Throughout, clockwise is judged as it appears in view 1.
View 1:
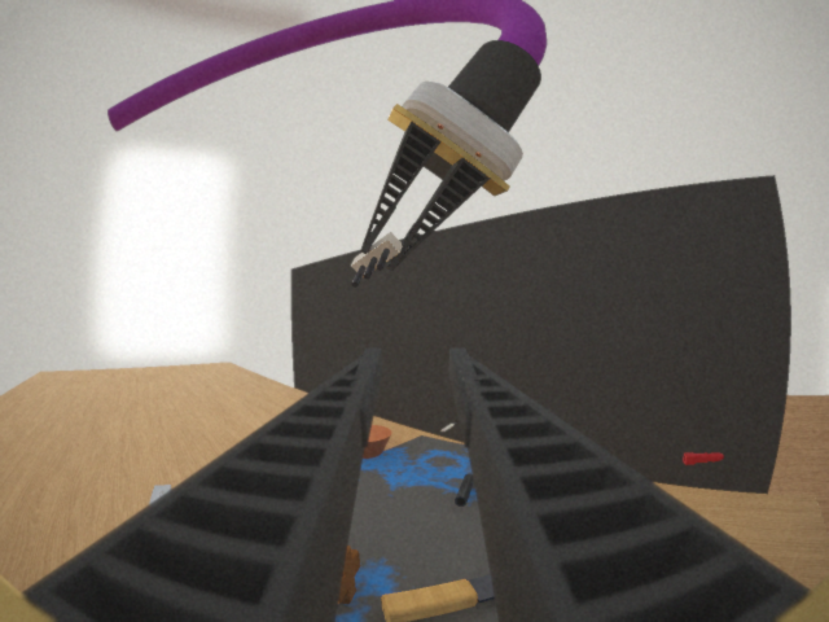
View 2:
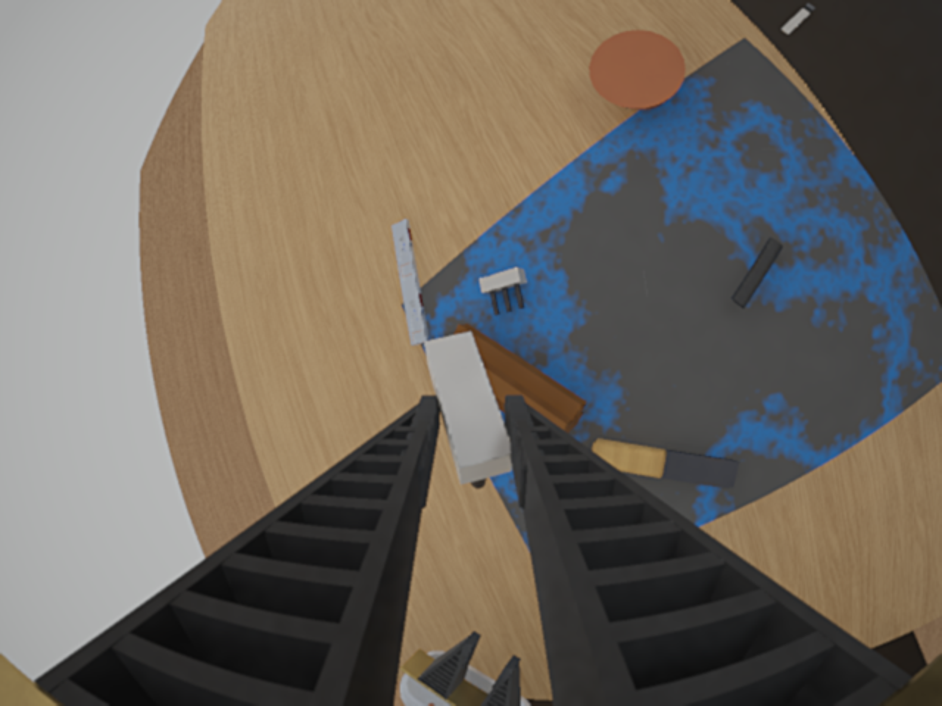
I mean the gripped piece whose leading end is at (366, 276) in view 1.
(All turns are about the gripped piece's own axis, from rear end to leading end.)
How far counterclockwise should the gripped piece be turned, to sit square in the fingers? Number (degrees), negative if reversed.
15
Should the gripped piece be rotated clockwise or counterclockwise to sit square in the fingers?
counterclockwise
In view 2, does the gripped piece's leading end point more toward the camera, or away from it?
away
